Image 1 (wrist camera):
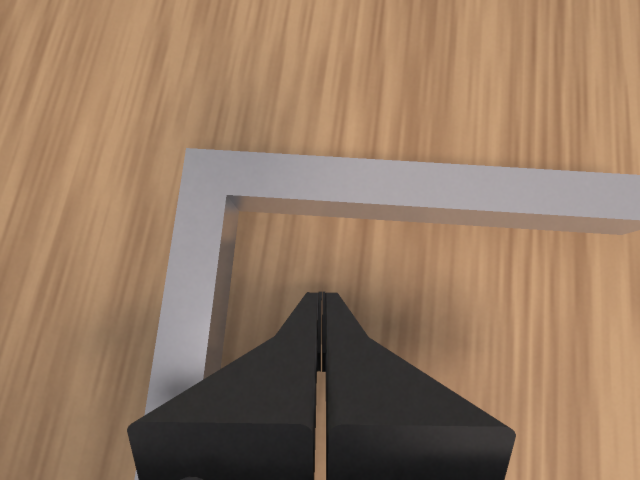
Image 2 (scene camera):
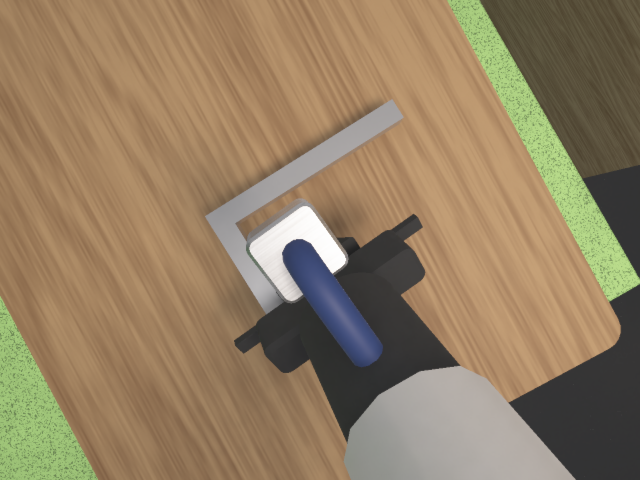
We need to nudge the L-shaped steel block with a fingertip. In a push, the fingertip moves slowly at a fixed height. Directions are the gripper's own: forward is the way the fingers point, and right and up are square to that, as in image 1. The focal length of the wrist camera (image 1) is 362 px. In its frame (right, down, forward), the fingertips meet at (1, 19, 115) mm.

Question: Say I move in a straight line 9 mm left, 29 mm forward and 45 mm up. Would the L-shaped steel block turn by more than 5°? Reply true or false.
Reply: true
